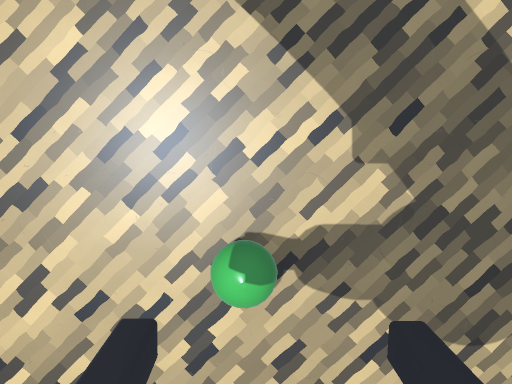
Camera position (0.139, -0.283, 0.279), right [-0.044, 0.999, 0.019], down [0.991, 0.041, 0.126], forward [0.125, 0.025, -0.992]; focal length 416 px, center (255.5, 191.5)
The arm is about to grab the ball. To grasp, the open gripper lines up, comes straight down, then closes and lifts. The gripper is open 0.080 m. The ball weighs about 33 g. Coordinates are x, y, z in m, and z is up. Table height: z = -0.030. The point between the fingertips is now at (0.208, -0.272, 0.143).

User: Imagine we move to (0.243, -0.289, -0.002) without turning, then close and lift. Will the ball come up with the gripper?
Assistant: Yes
